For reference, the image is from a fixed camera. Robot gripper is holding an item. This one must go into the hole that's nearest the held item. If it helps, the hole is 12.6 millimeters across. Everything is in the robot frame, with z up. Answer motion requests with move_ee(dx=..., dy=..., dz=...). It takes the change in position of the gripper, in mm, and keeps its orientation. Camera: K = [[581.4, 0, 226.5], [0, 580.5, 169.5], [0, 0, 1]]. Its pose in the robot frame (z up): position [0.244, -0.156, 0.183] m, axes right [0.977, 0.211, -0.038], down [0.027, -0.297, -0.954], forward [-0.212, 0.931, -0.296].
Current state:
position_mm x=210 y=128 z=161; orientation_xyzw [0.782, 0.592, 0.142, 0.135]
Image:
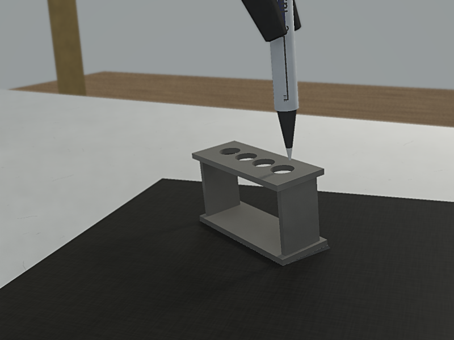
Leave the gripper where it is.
move_ee(dx=0, dy=0, dz=0)
